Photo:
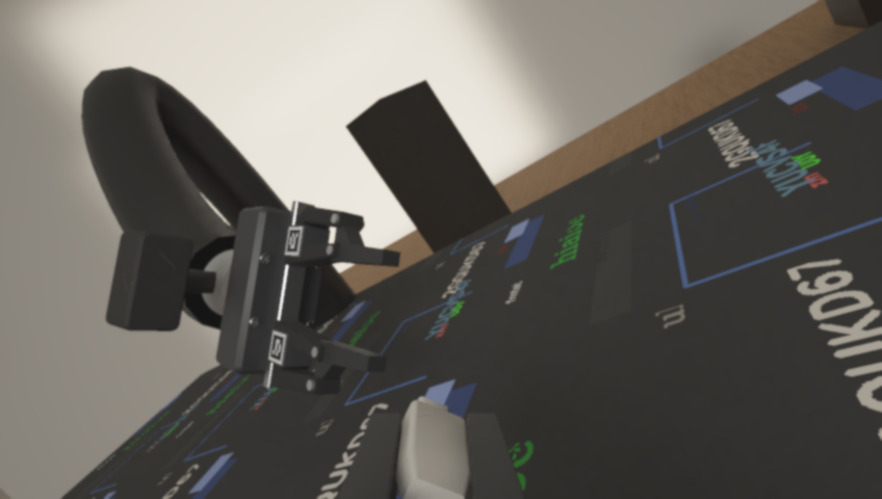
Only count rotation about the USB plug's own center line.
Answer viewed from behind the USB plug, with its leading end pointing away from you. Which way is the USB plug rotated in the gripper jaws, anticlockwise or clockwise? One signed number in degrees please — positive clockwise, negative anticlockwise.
24
